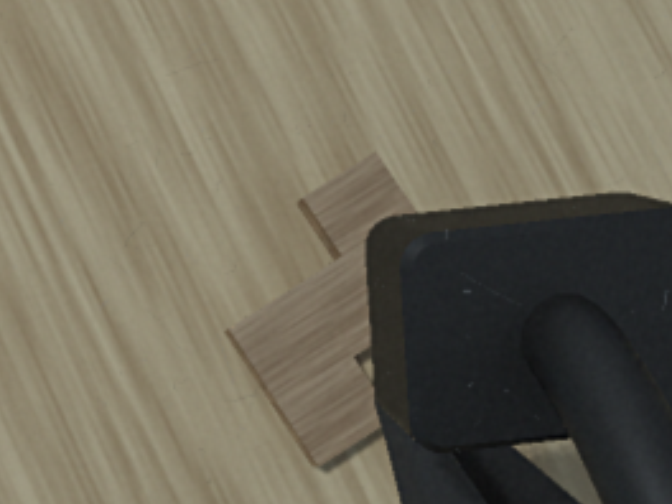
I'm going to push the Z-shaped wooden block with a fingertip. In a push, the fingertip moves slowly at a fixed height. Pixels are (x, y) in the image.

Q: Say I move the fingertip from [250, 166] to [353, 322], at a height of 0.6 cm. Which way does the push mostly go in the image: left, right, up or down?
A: down

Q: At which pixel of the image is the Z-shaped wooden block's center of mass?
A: [343, 308]

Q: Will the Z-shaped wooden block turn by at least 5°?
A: No.
